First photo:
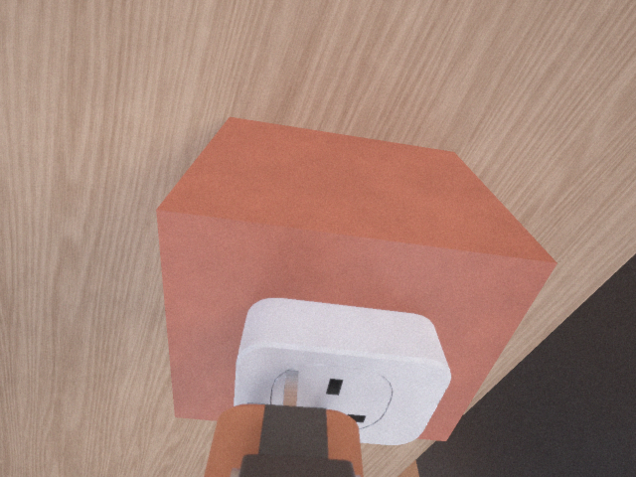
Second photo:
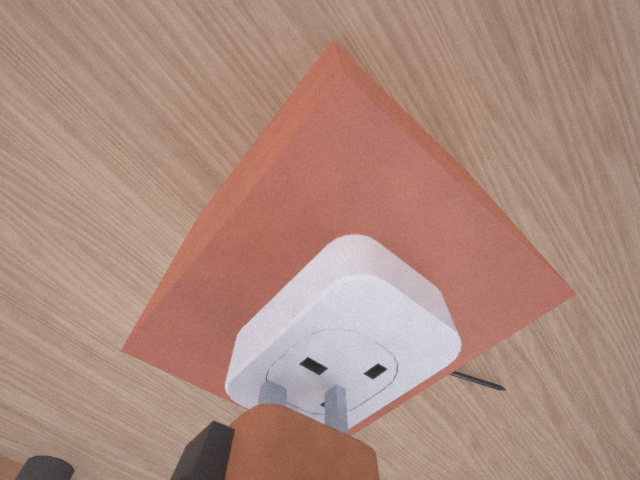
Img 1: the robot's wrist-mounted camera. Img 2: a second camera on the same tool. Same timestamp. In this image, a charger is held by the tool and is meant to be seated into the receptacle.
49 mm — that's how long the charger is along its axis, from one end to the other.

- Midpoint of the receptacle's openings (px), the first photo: (330, 400)
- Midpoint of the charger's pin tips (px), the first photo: (289, 391)
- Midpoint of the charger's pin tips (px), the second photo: (292, 395)
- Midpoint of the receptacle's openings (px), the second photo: (331, 376)
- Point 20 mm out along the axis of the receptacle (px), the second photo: (333, 435)
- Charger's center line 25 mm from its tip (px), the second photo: (286, 473)
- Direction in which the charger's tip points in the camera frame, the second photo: [0.00, -0.54, 0.84]
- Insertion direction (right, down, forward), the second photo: [0.00, -0.54, 0.84]
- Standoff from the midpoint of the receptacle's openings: 1.1 mm
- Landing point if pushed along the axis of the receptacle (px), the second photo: (292, 392)
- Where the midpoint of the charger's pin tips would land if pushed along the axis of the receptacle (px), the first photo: (289, 388)
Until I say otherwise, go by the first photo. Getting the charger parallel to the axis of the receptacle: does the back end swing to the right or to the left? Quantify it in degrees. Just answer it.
0°
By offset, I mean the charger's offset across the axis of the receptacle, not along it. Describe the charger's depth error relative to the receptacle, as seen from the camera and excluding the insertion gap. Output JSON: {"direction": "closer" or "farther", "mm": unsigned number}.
{"direction": "closer", "mm": 6.3}
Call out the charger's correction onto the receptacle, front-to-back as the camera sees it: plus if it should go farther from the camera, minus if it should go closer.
+6.3 mm
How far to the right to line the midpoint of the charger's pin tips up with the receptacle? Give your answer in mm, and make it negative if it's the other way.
14.3
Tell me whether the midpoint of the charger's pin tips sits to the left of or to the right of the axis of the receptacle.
Left
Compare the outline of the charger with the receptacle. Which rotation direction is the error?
Counterclockwise
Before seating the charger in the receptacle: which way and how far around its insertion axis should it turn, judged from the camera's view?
clockwise 2°
